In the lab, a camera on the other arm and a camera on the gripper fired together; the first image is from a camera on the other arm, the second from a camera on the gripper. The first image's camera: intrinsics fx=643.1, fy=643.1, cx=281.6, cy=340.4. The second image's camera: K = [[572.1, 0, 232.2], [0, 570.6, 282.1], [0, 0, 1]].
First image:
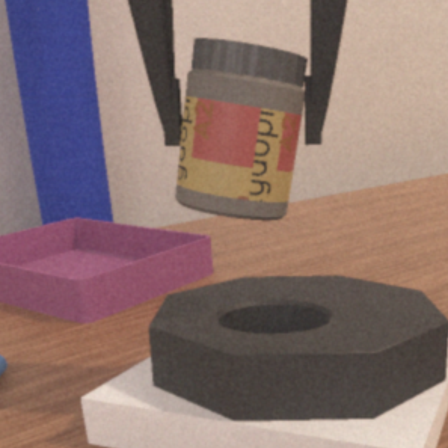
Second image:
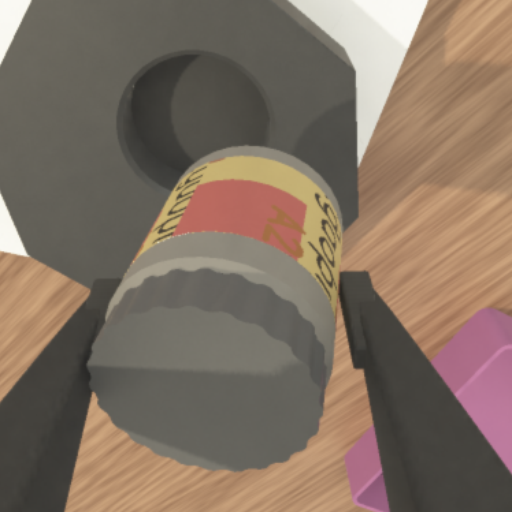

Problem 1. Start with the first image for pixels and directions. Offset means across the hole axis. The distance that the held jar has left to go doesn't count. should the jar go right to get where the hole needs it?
yes

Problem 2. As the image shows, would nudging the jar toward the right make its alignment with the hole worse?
No

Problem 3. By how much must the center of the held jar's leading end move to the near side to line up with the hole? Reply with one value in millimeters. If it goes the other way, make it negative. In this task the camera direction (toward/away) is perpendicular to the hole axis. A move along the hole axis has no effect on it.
13

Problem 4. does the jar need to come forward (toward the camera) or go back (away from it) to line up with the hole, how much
forward, 13 mm

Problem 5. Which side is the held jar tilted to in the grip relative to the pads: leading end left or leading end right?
left
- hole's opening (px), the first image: [274, 315]
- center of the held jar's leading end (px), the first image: [230, 209]
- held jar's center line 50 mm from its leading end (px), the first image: [245, 98]
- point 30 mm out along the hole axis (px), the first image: [273, 253]
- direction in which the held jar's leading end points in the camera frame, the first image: [-0.15, 0.93, 0.32]
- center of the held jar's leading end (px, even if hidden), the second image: [254, 224]
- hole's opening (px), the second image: [196, 133]
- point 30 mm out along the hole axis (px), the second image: [189, 168]
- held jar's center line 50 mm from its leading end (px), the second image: [221, 333]
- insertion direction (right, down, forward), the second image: [0.02, -0.60, 0.80]
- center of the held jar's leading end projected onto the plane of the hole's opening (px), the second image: [253, 157]
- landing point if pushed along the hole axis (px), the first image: [234, 309]
